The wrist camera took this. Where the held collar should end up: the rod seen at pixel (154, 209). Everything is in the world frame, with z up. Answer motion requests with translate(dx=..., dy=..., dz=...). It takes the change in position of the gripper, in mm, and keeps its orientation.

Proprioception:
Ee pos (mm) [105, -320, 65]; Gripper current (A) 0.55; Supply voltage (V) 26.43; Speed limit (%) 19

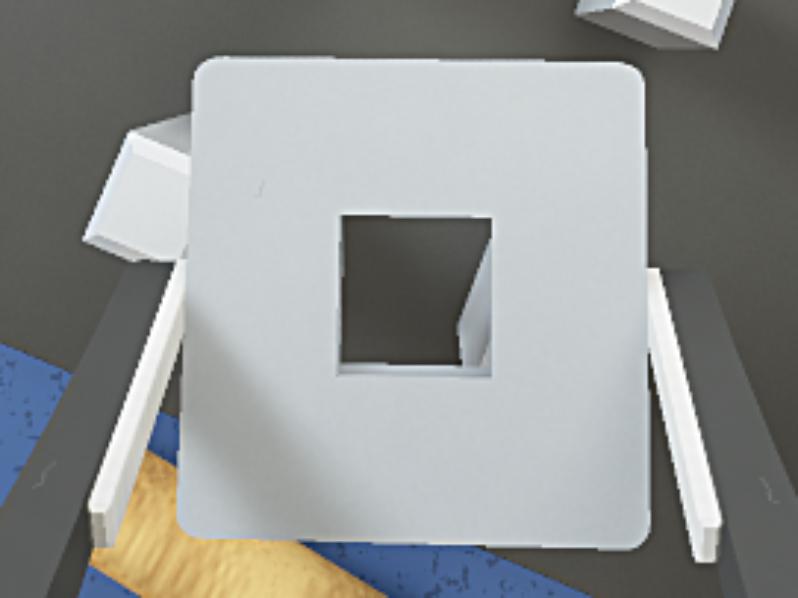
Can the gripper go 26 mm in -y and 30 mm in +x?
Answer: translate(dx=30, dy=-26, dz=0)
